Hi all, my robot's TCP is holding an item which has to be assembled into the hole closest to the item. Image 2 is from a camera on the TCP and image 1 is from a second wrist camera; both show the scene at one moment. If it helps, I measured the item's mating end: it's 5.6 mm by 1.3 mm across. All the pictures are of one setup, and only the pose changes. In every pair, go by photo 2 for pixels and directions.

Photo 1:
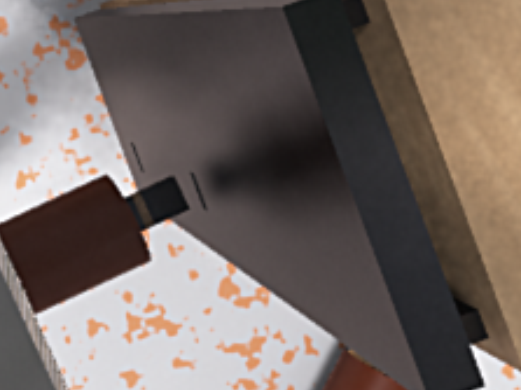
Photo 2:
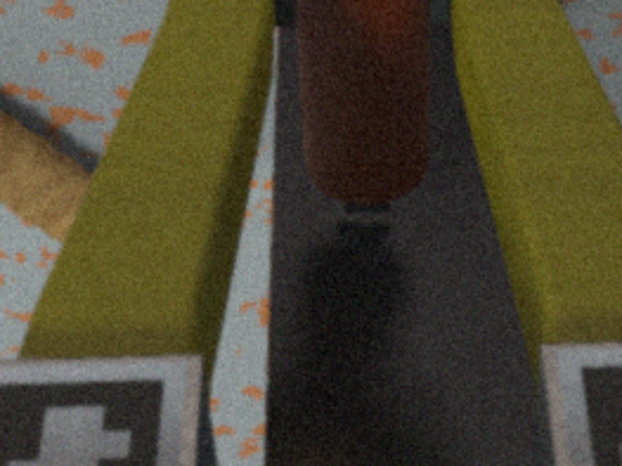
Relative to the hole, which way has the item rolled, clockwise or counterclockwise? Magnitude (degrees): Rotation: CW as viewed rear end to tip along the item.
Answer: 0 degrees
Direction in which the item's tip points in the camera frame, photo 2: [0.01, 0.74, 0.67]

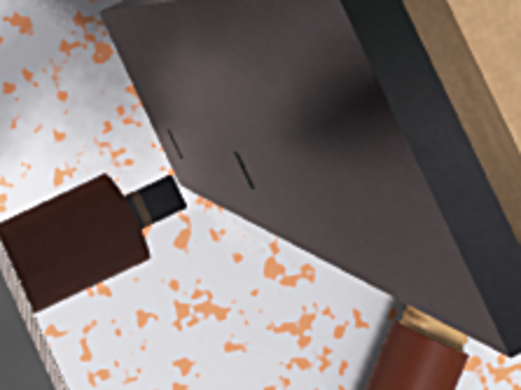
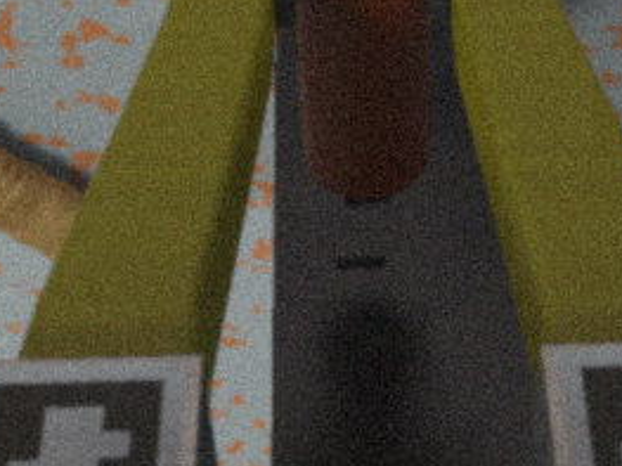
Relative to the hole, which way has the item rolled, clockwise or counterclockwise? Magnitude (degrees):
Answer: Clockwise, 1 degree
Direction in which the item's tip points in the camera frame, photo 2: [0.01, 0.72, 0.69]

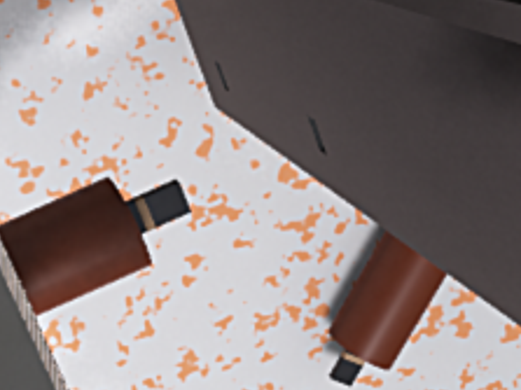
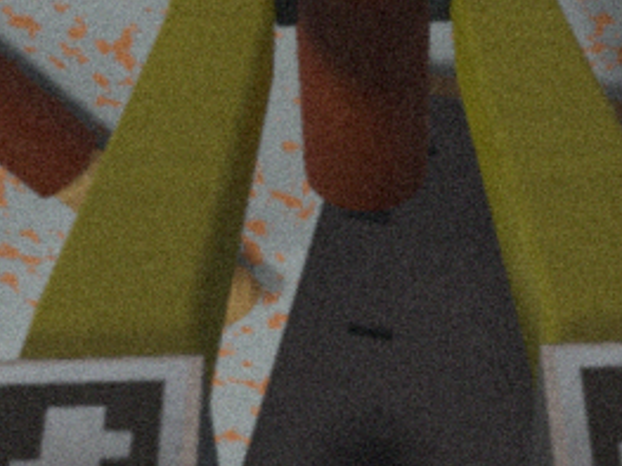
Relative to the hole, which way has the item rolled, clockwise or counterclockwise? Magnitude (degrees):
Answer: 0 degrees
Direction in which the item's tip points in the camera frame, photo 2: [0.01, 0.76, 0.65]

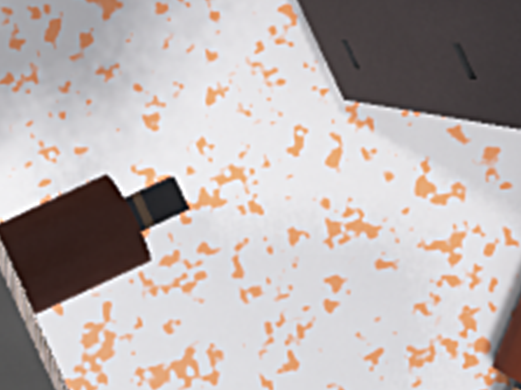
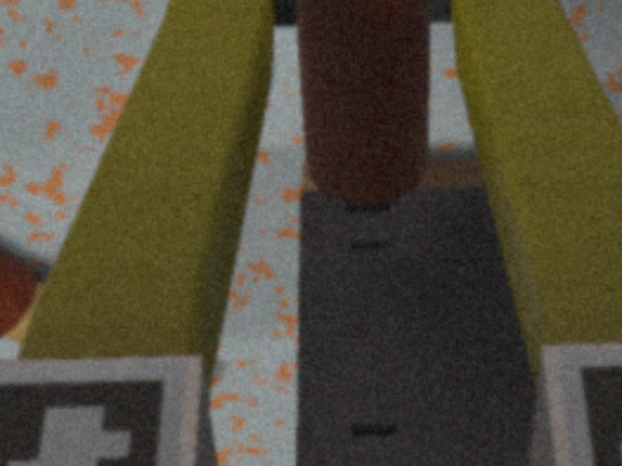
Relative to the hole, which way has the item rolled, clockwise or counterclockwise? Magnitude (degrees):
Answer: 0 degrees
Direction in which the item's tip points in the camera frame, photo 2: [0.01, 0.74, 0.67]
